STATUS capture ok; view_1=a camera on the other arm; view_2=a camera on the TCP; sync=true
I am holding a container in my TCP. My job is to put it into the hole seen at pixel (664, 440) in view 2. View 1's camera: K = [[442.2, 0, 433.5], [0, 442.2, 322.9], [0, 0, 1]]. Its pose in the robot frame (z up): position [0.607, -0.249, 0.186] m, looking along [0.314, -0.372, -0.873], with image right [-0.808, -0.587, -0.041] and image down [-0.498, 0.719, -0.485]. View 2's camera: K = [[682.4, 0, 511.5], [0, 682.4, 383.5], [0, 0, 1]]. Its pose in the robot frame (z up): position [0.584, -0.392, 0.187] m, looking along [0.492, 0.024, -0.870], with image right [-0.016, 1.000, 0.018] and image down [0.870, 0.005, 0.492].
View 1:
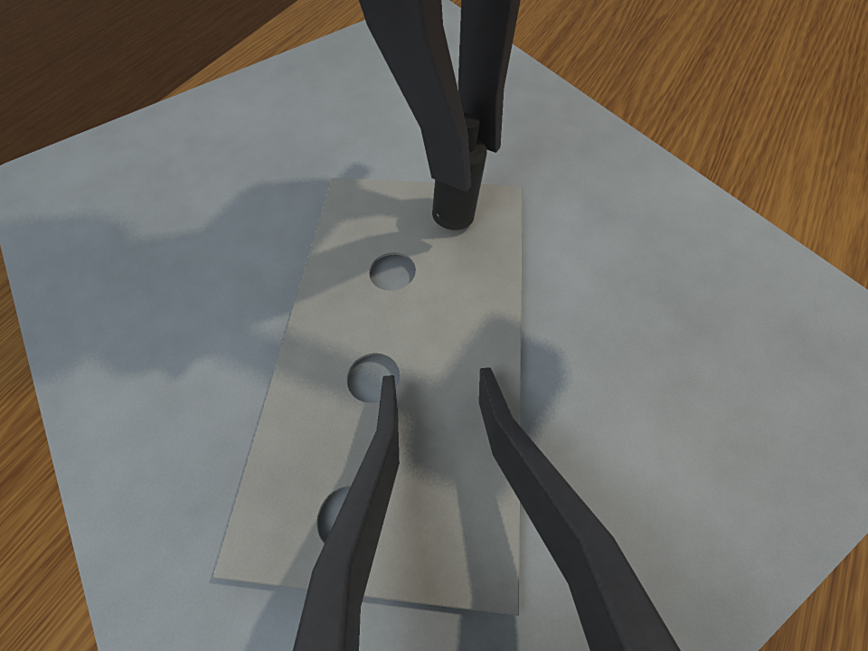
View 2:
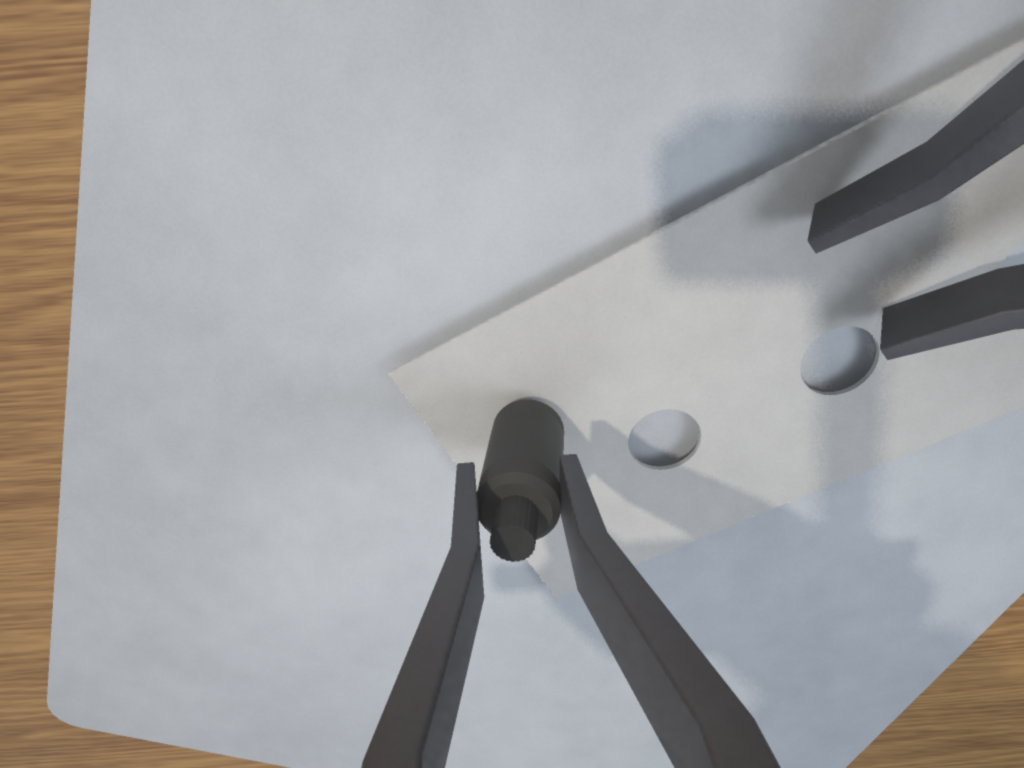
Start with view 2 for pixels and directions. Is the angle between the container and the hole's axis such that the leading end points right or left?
Right
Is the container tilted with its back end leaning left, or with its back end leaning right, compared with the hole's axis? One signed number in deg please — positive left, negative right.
5.3
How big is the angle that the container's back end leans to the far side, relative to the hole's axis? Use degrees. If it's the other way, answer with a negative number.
-4.8
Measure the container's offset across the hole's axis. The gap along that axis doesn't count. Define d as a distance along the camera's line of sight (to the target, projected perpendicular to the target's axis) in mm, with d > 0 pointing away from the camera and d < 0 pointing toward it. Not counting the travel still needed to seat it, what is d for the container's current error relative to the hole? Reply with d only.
-17.5
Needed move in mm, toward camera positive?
-17.5 mm
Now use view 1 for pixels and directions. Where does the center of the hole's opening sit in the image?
(392,271)
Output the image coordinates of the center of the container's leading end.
(452,217)
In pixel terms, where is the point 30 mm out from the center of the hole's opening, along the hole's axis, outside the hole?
(383,230)
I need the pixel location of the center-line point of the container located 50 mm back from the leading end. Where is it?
(465,131)
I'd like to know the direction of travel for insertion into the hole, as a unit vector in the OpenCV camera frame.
[0.04, 0.49, 0.87]
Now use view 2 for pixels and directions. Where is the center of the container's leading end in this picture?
(528,428)
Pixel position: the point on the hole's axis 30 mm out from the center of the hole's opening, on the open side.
(687,500)
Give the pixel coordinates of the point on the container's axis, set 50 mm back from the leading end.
(514,529)
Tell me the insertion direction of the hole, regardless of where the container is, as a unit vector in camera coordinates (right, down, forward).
[-0.02, -0.49, 0.87]
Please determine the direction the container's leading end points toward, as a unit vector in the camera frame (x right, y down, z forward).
[0.09, -0.44, 0.89]
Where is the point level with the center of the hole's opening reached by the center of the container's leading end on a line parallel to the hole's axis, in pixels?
(528,423)
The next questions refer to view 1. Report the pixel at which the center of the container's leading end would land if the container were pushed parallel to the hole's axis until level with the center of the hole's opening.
(452,220)
